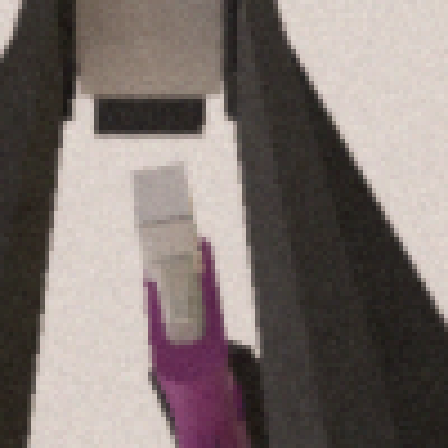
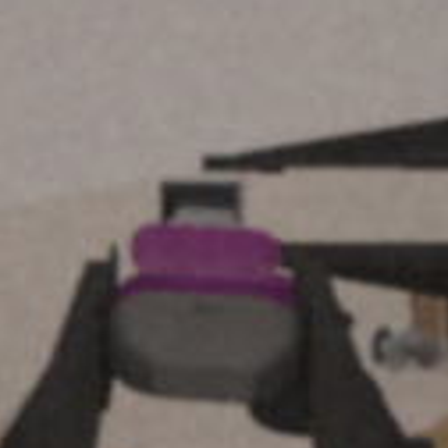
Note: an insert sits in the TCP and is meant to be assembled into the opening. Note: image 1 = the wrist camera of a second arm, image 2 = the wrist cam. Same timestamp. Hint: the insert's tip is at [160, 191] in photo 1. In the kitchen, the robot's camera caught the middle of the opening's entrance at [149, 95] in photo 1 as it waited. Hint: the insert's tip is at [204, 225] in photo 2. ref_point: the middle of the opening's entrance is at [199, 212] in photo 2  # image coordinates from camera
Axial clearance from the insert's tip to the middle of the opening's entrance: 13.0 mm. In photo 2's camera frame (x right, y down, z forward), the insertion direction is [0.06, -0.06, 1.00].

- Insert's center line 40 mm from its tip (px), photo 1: [211, 436]
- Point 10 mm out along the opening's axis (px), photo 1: [149, 165]
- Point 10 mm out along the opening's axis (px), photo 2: [198, 217]
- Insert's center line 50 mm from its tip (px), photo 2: [204, 328]
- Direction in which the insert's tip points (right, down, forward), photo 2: [0.04, -0.23, 0.97]
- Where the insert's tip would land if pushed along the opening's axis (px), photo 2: [205, 219]
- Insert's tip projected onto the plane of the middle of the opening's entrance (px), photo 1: [160, 101]

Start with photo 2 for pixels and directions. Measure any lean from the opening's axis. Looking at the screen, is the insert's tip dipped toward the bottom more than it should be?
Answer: No

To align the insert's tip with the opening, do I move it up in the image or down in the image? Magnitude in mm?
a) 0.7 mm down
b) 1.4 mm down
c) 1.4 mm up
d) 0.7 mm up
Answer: c

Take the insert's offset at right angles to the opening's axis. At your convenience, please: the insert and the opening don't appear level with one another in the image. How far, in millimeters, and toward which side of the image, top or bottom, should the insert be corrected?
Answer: Toward the top, 1.4 mm

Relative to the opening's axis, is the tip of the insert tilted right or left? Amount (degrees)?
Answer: Left, 1 degree

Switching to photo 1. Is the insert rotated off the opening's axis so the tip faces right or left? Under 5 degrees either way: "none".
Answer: Left

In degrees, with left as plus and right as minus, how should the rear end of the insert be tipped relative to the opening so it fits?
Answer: +10°

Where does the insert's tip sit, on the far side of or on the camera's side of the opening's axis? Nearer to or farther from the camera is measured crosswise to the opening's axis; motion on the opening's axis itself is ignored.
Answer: Camera's side

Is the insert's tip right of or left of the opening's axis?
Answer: Right
